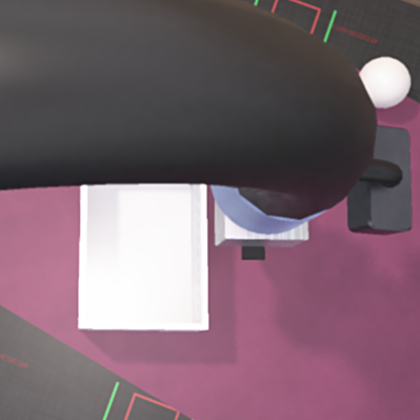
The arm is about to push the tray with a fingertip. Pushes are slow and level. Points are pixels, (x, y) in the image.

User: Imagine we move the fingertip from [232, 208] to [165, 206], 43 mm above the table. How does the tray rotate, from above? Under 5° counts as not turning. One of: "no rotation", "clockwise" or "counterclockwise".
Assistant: counterclockwise
